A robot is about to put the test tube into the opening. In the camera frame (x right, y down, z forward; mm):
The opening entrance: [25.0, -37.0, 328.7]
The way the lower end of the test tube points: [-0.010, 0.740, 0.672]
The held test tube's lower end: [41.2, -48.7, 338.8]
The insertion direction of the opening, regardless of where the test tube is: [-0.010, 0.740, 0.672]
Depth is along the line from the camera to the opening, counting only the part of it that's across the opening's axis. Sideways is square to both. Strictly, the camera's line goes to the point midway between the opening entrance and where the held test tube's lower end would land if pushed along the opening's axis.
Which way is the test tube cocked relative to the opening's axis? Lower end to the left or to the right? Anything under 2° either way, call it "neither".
neither
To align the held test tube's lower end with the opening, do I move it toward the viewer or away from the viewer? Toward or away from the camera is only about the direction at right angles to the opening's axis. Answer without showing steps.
Toward
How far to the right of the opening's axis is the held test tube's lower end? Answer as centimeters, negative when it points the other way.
1.4
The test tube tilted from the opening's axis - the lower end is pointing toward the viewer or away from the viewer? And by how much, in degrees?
0°
